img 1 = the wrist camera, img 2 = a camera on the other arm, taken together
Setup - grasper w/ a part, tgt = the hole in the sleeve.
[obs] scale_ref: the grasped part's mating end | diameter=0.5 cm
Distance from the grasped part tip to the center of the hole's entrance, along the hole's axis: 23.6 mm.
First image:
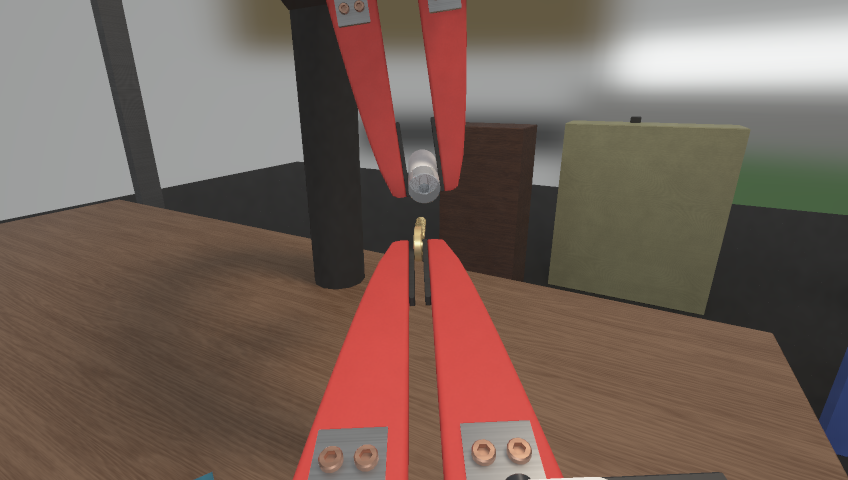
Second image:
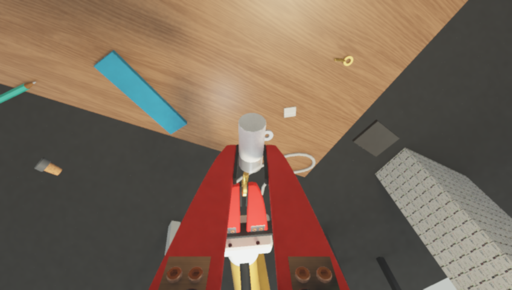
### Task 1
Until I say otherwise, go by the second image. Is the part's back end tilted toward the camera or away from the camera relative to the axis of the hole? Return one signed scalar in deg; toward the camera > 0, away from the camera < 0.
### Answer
0

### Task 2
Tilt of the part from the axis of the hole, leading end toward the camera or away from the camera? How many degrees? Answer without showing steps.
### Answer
0°

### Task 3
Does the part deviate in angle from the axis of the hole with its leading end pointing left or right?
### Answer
right

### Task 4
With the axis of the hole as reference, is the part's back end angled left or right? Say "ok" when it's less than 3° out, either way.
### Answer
left

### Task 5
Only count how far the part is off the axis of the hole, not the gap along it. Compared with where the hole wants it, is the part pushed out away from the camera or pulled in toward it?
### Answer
Pushed out

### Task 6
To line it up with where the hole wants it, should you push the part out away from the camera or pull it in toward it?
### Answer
Pull in
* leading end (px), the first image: [421, 221]
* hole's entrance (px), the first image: [424, 188]
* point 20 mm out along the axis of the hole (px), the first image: [425, 204]
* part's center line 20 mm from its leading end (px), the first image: [418, 241]
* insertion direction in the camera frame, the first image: [-0.02, -0.46, 0.89]
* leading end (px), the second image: [246, 173]
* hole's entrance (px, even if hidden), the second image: [250, 163]
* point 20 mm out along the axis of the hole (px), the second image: [249, 178]
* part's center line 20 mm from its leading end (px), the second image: [244, 186]
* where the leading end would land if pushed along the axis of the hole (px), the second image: [246, 156]
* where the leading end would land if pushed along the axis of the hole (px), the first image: [420, 201]

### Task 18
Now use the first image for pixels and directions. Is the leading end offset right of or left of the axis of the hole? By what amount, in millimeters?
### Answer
2.6 mm left

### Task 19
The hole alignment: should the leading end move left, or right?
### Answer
right
